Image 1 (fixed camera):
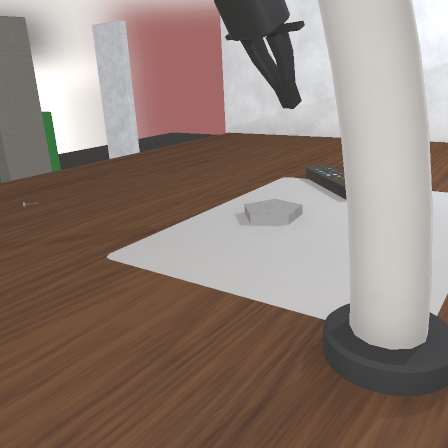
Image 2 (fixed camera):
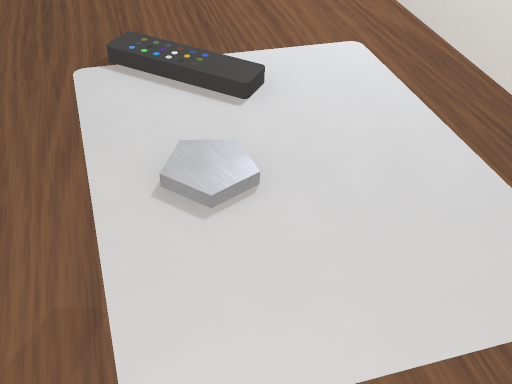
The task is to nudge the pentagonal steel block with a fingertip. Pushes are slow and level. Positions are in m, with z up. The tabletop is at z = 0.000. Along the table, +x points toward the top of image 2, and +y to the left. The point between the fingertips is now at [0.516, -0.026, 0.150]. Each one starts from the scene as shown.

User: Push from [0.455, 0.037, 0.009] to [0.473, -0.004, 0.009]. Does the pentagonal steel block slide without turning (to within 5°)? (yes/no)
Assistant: yes

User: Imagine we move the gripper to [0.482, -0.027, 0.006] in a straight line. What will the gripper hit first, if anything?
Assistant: The pentagonal steel block

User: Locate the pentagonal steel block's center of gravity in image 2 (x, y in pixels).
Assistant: [209, 169]

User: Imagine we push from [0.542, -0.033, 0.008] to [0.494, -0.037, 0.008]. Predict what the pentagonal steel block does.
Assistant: It slides, and turns clockwise by about 20° (seen from above).

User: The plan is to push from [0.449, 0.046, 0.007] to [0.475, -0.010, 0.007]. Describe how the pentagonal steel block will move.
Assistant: It slides along with almost no turn.

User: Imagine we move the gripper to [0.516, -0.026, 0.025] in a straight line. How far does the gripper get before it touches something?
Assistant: All the way

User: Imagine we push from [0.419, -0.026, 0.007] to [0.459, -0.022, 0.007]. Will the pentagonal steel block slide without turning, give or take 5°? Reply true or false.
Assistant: true

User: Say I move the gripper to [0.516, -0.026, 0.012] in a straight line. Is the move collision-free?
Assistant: No

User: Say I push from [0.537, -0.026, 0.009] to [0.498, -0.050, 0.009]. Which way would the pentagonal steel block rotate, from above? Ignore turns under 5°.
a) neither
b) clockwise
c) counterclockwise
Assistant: b

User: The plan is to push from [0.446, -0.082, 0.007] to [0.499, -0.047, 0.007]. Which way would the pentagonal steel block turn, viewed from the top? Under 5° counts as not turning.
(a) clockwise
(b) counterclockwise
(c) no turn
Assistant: b
